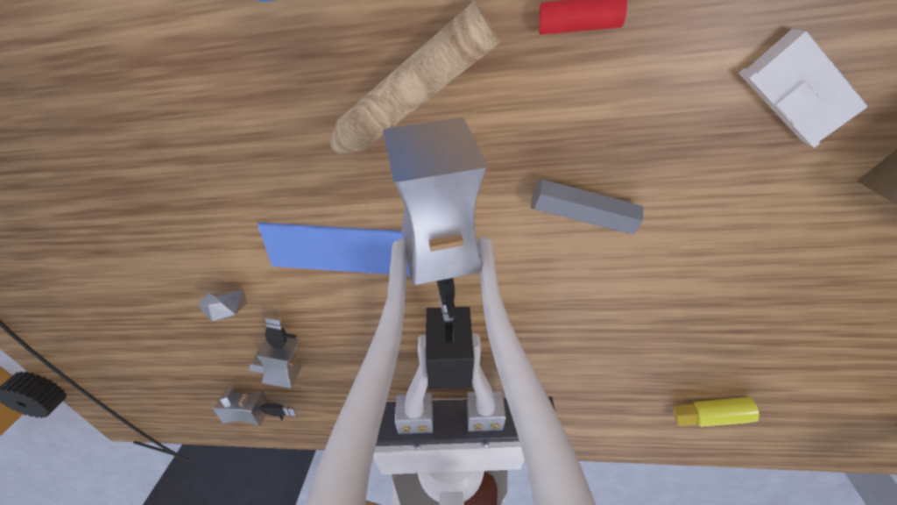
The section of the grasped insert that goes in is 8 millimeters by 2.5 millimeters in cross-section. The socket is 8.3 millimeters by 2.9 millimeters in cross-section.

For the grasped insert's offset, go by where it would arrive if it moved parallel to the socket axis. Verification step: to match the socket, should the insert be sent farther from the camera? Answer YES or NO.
YES

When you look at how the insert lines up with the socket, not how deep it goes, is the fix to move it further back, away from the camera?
Yes

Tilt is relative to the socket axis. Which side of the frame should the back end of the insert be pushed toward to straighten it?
Right

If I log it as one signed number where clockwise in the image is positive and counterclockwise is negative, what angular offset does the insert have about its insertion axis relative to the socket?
-10°

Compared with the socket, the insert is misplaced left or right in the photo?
Left

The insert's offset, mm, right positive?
-1 mm

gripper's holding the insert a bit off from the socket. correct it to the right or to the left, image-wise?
to the right

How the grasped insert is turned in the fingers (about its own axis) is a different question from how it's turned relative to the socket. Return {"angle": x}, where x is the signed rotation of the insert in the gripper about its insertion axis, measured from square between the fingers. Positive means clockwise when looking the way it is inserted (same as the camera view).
{"angle": -10}

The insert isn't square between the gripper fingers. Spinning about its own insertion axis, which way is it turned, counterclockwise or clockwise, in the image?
counterclockwise
